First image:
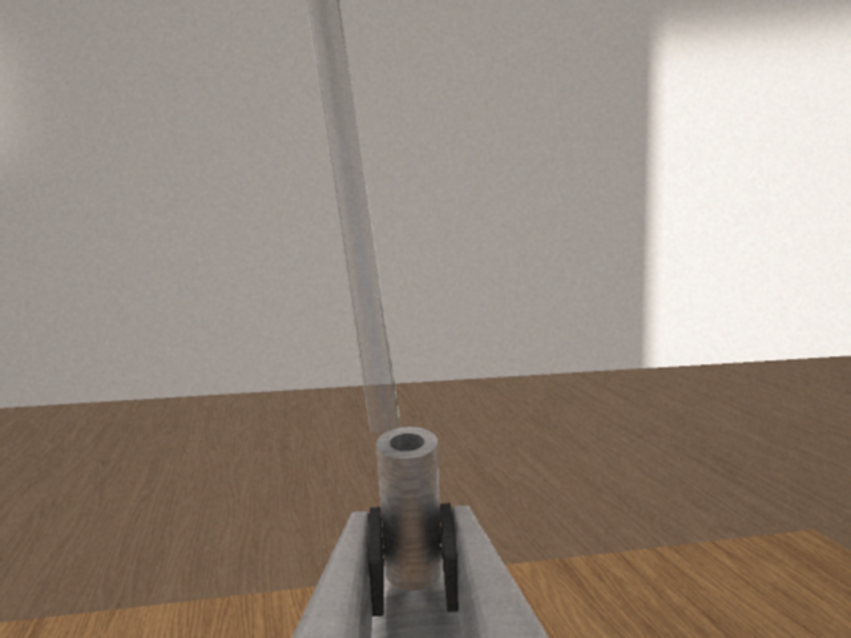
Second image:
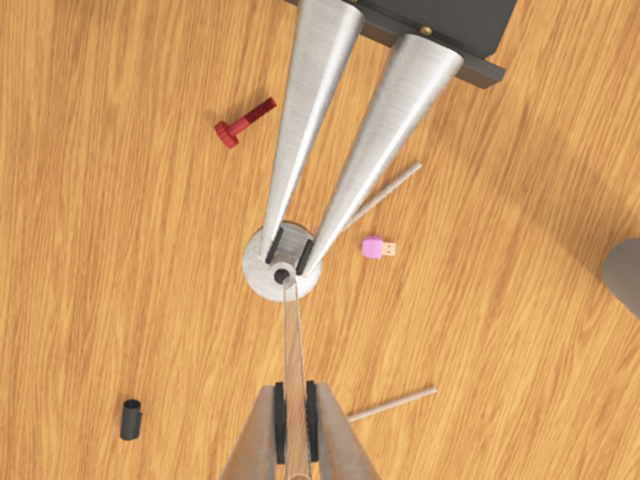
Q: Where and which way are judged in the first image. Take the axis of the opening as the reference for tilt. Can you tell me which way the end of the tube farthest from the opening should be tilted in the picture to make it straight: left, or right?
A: Right

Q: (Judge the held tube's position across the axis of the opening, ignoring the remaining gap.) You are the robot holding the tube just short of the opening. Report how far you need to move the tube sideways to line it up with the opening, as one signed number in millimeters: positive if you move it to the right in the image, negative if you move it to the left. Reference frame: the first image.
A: +4 mm

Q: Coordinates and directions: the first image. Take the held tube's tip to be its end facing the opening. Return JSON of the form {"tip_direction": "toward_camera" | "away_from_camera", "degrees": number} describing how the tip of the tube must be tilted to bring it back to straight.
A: {"tip_direction": "away_from_camera", "degrees": 11}

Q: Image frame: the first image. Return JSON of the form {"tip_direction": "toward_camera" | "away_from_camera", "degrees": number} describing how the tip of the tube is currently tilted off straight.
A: {"tip_direction": "toward_camera", "degrees": 11}

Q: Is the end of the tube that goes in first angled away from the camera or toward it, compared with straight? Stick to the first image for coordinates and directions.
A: toward

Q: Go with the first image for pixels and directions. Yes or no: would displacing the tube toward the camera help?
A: Yes

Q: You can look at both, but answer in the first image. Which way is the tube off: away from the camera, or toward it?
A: away
